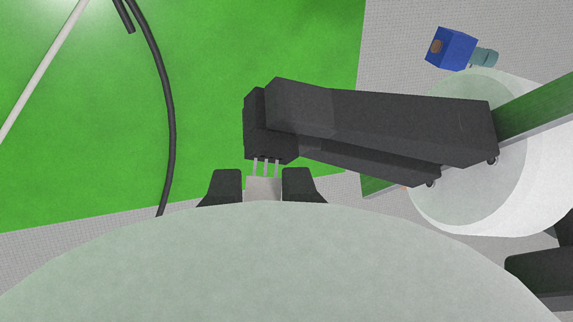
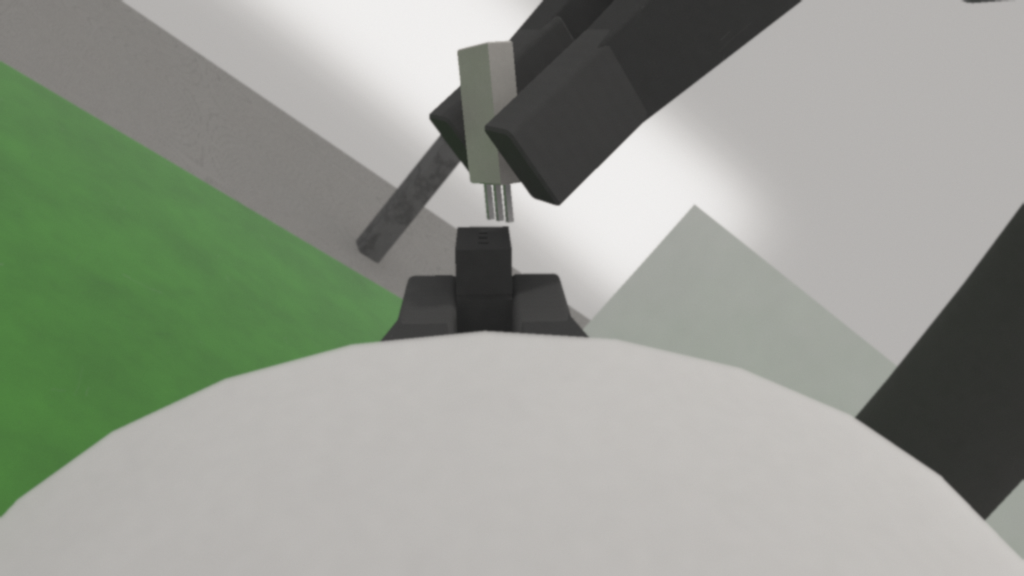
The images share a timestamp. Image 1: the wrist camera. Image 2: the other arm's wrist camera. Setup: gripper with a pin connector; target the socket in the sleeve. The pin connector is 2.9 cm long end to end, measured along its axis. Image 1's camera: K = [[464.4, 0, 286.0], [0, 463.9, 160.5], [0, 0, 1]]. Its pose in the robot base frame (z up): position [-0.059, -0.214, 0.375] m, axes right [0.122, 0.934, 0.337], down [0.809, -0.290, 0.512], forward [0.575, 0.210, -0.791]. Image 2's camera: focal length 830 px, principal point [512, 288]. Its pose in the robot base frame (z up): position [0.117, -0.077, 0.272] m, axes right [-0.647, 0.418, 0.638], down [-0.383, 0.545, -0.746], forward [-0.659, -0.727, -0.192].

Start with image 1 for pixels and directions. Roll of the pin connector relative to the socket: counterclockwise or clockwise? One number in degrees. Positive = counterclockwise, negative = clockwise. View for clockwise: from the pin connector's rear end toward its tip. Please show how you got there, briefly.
Across its tip, its midline runs from [254, 158] to [278, 160]
Matched to the socket, that would run from [255, 156] to [277, 162]
So it's rolled about 27° counterclockwise
=> 27
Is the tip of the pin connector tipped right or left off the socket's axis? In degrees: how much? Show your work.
Tip at [266, 159]
10 mm back along its center line: [263, 188]
If it were straight, that would be at [267, 188]
The difference has a component of 3.8 px left
At about 3.12 px/mm, that's 3.8 / 3.12 = 1.2 mm
Its rear end leans asin(1.2 / 10) = 7° that way, so its tip points right
=> right, 7°
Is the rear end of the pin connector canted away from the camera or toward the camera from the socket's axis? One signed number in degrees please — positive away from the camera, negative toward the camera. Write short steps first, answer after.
If it were straight, the pin connector would be seen about 70° from end-on
It's seen about 71° from end-on
Its rear end leans 71 - 70 = 1° away from the camera, so its tip points toward the camera
=> 1
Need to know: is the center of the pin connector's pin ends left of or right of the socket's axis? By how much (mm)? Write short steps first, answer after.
Tip at [266, 159], socket at [271, 157]
Gap along the axis ≈ 2.0 mm
Pushed straight in, it lands at [266, 153]
Its miss has a component of 5.3 px left
Scale that way ≈ 2.99 px/mm
Offset = 5.3 / 2.99 = 1.8 mm
=> left, 1.8 mm
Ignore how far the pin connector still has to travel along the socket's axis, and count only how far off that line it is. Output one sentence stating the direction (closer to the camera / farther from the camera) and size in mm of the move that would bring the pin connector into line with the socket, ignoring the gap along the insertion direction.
Move it 4.3 mm farther from the camera.
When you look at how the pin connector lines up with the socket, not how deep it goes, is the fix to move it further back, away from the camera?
Yes
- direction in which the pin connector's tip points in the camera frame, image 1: [0.08, -0.94, 0.32]
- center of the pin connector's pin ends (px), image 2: [500, 220]
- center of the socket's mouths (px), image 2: [483, 237]
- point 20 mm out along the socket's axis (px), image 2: [481, 117]
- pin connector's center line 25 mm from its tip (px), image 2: [486, 72]
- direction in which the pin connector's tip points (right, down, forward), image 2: [0.09, 0.97, 0.21]
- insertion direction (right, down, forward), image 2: [0.01, 0.95, 0.30]
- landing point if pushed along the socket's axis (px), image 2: [500, 232]
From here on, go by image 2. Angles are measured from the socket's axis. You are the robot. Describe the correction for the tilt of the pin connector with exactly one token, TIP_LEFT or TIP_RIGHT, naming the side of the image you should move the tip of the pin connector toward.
TIP_LEFT
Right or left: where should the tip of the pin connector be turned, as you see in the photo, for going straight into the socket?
left
